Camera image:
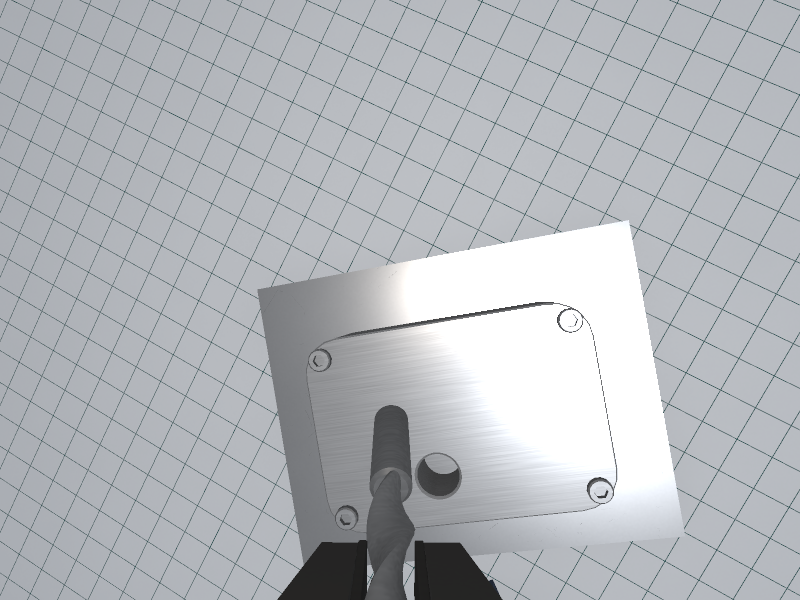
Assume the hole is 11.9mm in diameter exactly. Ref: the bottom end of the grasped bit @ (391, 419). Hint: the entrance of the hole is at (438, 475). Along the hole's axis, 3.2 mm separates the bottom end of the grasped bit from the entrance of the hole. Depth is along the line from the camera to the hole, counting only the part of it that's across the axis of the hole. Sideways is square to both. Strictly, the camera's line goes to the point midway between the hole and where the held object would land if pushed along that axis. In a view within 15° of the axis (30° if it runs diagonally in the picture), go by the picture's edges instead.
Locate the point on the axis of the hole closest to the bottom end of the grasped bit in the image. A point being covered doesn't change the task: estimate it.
(437, 480)
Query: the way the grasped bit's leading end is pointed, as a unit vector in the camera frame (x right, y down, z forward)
[-0.02, -0.23, 0.97]
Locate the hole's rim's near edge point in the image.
(446, 456)
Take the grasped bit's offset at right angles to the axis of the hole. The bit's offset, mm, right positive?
-18.0 mm
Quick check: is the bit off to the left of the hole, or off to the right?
It's off to the left.
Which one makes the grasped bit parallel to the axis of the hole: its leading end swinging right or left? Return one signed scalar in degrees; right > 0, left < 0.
14
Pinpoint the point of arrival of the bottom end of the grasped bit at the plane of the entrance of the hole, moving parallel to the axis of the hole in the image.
(393, 416)
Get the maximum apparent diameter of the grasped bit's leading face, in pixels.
27
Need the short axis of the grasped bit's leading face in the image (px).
24
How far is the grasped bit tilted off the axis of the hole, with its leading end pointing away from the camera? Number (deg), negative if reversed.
-8
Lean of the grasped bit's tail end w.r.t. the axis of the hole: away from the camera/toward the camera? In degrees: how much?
8° away
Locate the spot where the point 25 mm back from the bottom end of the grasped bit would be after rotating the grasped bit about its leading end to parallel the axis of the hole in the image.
(372, 446)
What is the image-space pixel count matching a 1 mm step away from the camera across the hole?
3.5
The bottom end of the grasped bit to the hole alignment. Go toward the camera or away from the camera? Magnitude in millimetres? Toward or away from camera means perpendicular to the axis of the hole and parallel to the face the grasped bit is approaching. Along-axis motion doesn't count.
10.1 mm away
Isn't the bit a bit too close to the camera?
Yes
